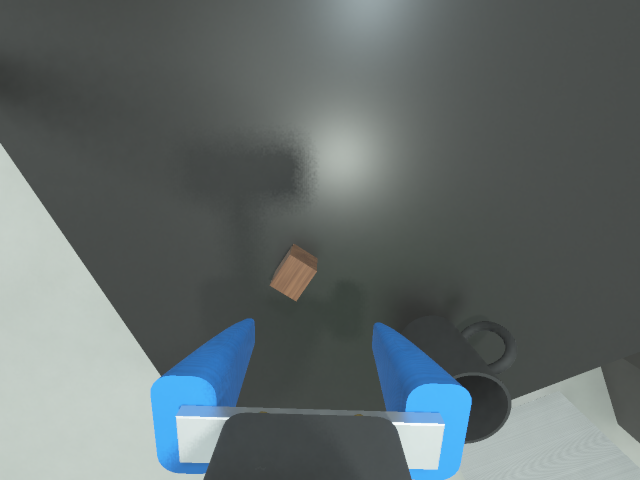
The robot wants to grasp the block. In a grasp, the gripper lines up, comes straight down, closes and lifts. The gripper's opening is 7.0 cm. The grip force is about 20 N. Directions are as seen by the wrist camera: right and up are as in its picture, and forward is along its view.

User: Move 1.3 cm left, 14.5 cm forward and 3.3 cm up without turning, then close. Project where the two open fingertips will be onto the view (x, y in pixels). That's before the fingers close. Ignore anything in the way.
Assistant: (271, 259) and (337, 262)

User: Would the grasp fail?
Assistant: No.

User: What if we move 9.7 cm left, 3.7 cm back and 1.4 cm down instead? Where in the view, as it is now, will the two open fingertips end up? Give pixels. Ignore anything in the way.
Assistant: (34, 385) and (182, 389)

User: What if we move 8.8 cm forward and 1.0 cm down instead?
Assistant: (275, 313) and (355, 316)
